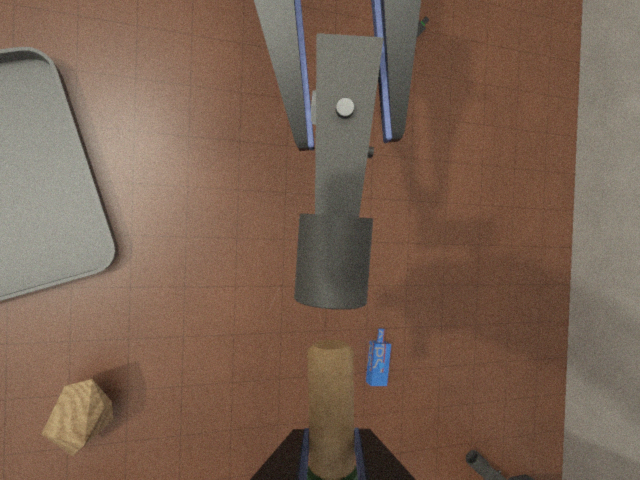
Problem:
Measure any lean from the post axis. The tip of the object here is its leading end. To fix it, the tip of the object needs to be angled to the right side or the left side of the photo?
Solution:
It needs to be angled to the right side.
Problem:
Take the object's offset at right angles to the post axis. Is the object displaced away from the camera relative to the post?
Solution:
No
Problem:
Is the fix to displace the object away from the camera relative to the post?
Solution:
Yes
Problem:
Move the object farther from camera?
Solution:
Yes
